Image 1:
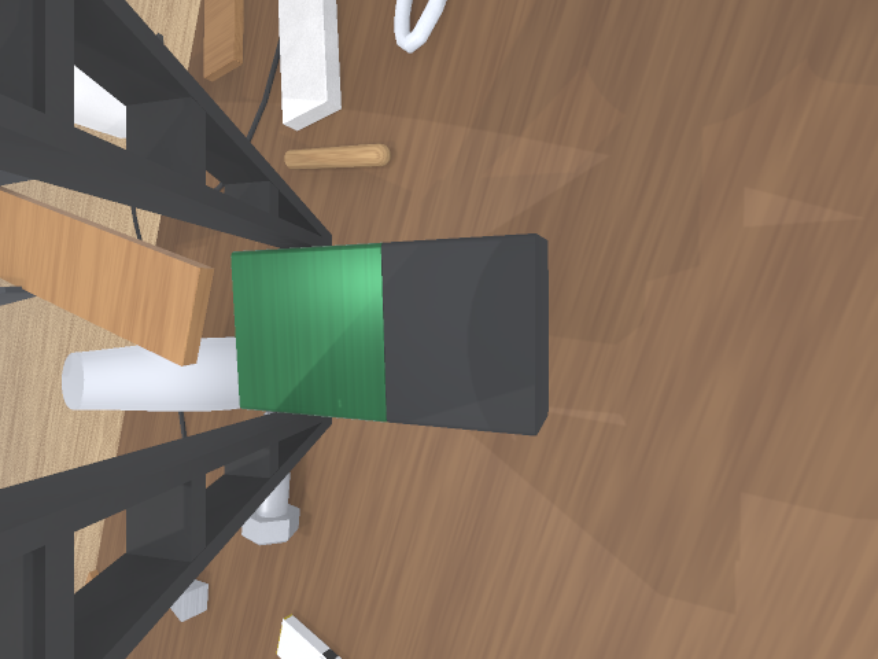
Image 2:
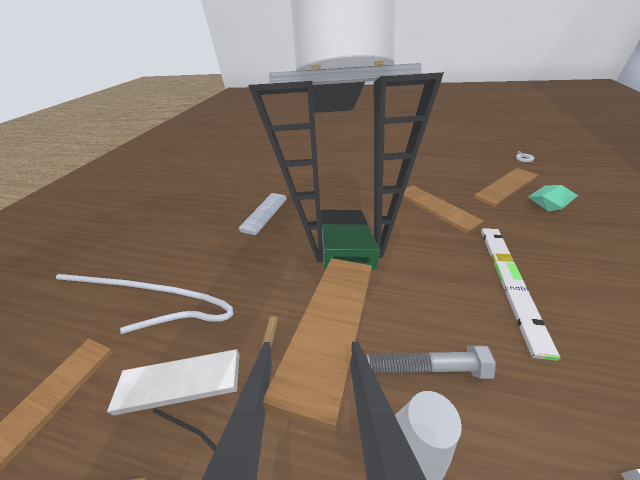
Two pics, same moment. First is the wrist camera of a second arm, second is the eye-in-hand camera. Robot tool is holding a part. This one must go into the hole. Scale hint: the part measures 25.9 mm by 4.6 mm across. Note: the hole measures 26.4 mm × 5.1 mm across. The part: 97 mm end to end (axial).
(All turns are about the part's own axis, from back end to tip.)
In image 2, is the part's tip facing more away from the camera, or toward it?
Away
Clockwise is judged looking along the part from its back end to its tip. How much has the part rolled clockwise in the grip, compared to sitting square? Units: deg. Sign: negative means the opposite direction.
0
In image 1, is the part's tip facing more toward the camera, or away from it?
Toward
